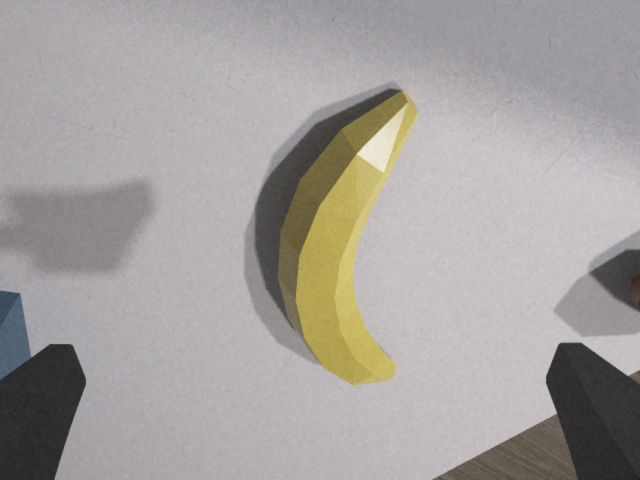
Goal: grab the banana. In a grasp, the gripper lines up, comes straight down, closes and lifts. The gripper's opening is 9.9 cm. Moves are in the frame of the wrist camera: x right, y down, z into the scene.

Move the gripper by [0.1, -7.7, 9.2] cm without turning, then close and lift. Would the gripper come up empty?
Yes
